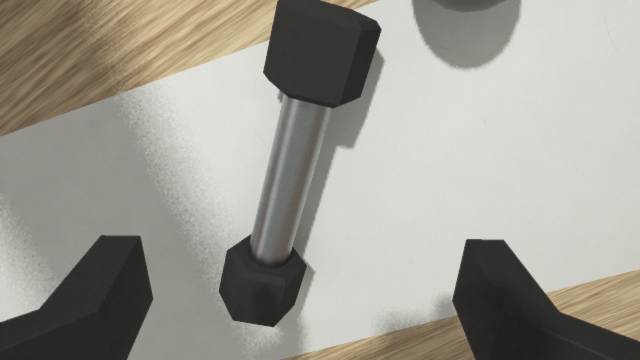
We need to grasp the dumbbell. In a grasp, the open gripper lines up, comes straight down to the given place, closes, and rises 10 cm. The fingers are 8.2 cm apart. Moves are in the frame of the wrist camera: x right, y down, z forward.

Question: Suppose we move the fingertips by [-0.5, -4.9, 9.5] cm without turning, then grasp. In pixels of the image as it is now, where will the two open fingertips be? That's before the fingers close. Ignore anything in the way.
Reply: [215, 125] and [387, 128]

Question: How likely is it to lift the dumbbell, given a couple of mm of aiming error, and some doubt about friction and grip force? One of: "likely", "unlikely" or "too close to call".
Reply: unlikely
